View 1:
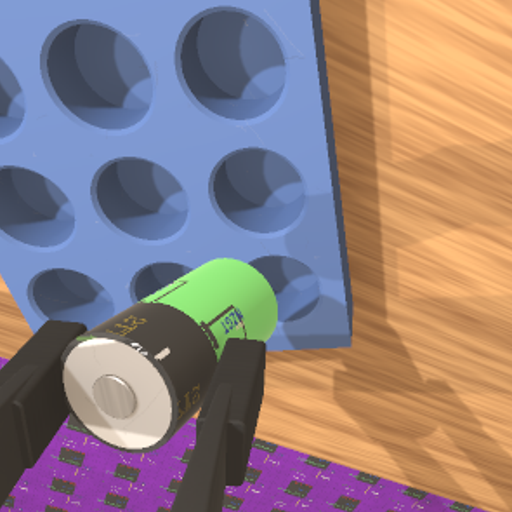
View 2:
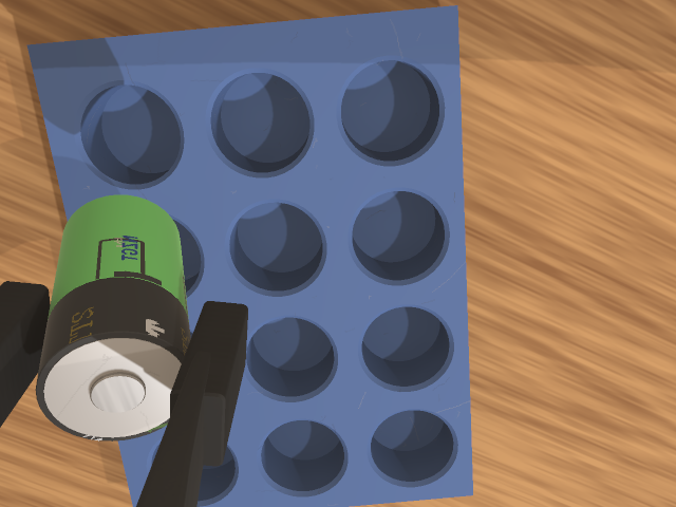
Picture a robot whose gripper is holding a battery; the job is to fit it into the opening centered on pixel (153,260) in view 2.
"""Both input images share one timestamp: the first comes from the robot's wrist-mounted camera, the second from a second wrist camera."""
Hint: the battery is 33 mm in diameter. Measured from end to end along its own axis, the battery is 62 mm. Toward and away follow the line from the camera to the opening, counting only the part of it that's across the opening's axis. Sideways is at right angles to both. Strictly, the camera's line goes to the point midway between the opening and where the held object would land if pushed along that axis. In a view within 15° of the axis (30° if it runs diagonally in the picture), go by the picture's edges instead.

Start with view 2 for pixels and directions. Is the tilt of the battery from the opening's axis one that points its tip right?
no

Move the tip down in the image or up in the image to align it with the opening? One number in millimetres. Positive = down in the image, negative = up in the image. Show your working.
Tip at (122, 243), opening at (153, 260)
Gap along the axis ≈ 42.0 mm
Pushed straight in, it lands at (159, 209)
Its miss has a component of 50.9 px up in the image
Scale that way ≈ 2.65 px/mm
Offset = 50.9 / 2.65 = 19.2 mm
Answer: 19.2

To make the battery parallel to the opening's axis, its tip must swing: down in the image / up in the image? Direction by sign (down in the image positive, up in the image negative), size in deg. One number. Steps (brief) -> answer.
Tip at (122, 243)
50 mm back along its center line: (119, 356)
If it were straight, that would be at (52, 308)
The difference has a component of 55.6 px down in the image
At about 4.06 px/mm, that's 55.6 / 4.06 = 13.7 mm
Its tail end leans asin(13.7 / 50) = 16° that way, so its tip points up in the image
Answer: 16
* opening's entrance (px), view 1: (258, 195)
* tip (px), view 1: (232, 305)
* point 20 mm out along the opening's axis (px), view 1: (249, 222)
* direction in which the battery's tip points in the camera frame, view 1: [0.26, -0.34, 0.90]
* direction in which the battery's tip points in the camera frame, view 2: [-0.27, -0.54, 0.80]
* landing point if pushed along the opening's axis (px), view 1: (253, 239)
